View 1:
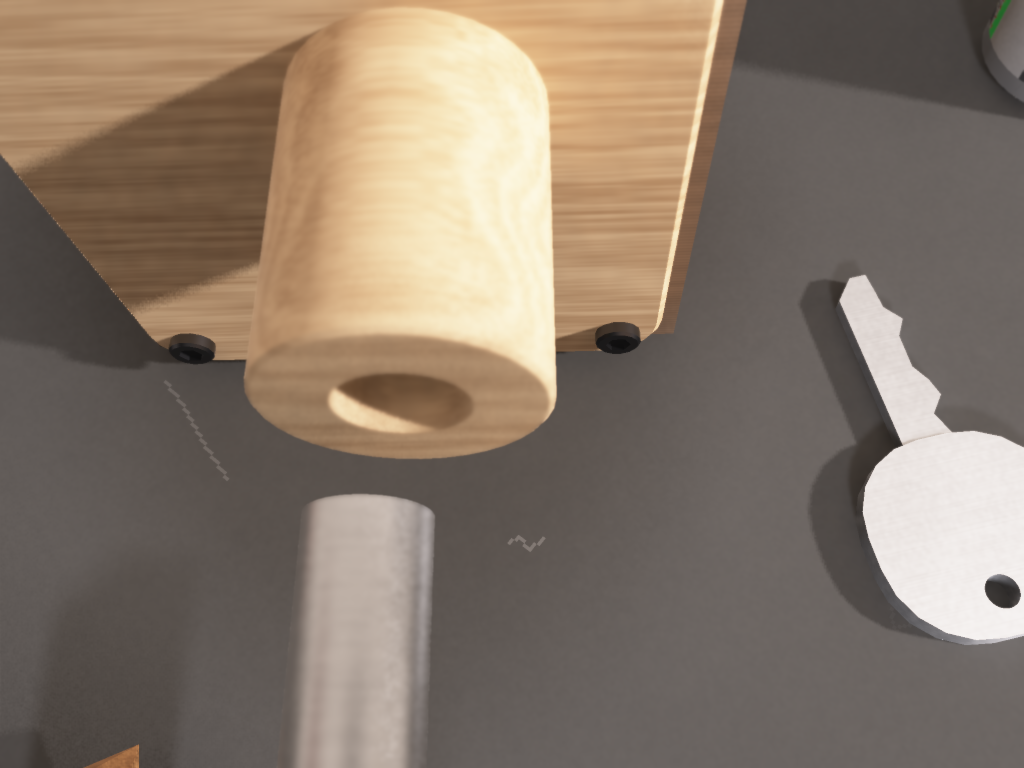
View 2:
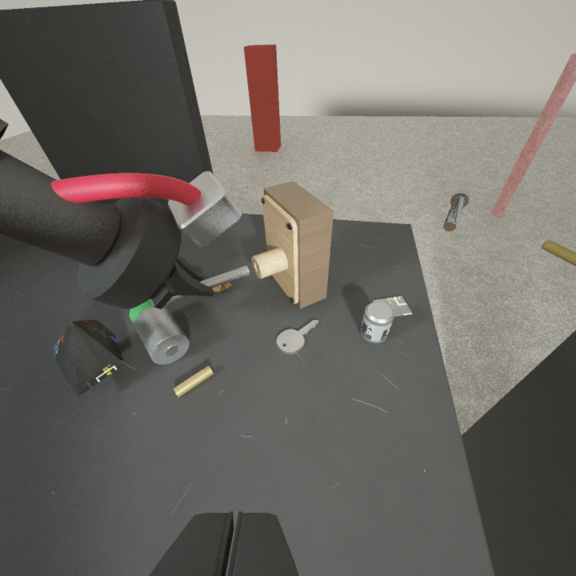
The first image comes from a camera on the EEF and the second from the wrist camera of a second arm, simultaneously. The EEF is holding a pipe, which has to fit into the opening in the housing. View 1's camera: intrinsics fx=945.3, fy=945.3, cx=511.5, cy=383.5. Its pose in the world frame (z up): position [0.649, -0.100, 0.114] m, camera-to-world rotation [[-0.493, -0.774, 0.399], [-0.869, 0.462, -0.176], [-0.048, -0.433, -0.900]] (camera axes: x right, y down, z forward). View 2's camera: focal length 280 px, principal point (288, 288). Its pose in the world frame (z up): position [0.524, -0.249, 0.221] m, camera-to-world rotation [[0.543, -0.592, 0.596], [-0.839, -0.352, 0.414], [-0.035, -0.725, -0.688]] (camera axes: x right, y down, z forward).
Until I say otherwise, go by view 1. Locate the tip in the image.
(368, 516)

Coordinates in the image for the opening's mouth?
(402, 405)

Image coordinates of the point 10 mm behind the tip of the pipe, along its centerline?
(359, 656)

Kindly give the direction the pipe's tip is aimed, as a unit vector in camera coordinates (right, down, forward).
[0.00, -0.90, 0.43]

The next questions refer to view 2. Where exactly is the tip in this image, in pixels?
(247, 270)

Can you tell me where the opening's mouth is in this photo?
(256, 267)

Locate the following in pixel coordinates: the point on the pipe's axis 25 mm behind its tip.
(223, 278)

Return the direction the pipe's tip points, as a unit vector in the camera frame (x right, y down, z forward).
[0.88, -0.34, 0.32]

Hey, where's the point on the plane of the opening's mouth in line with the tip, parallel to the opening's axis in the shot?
(255, 267)

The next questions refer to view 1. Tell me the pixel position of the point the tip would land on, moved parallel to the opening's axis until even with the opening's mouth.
(375, 413)

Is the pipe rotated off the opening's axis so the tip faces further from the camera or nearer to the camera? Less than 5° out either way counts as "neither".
neither

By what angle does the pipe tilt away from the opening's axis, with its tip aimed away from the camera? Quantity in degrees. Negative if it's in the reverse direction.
0.0

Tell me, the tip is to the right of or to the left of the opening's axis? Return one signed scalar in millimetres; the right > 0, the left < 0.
-2

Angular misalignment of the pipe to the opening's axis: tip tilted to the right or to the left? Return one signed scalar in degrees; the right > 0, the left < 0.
0.0

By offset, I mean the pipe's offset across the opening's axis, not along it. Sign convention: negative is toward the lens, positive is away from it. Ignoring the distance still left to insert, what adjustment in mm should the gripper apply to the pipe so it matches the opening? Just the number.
-2

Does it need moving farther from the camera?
No.
